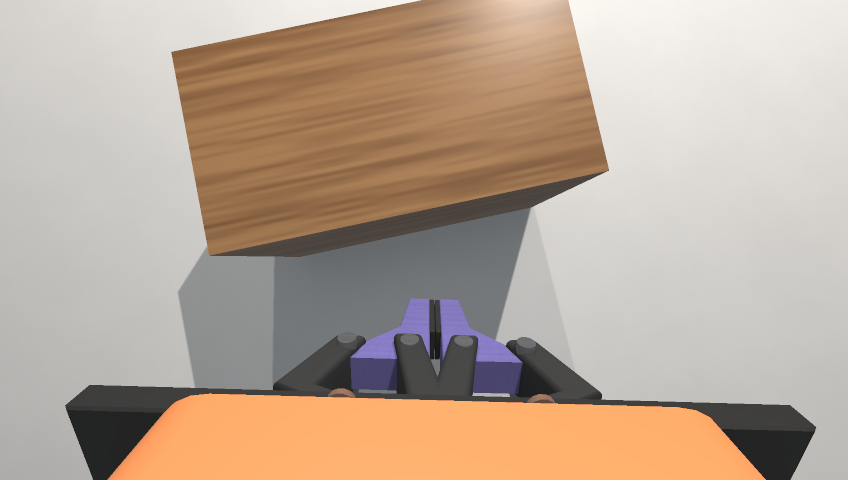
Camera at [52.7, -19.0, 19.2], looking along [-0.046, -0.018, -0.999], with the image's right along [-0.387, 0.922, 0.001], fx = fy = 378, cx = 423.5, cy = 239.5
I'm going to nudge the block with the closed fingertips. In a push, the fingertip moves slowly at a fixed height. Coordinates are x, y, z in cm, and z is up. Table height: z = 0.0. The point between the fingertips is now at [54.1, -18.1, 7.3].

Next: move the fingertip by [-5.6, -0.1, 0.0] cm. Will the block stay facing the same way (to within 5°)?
No
